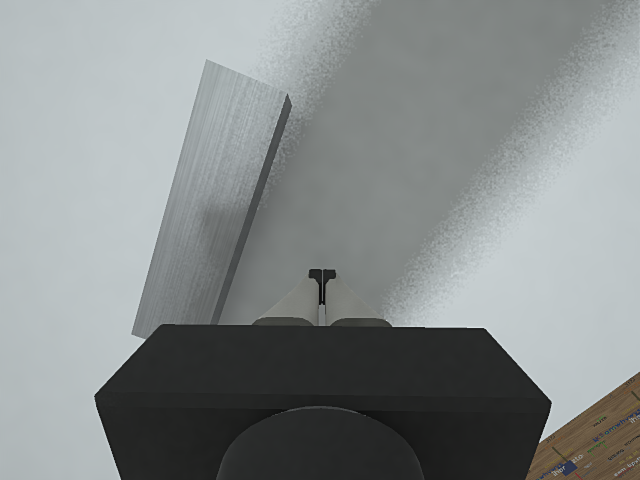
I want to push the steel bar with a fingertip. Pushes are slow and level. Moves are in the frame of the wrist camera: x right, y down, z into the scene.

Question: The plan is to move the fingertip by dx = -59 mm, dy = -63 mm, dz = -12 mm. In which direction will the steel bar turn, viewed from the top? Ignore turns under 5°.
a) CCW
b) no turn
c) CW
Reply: a

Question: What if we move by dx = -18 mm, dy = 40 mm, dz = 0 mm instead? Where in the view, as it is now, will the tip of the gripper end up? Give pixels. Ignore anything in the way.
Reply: (289, 354)

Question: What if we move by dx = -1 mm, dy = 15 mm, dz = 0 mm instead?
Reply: (320, 308)
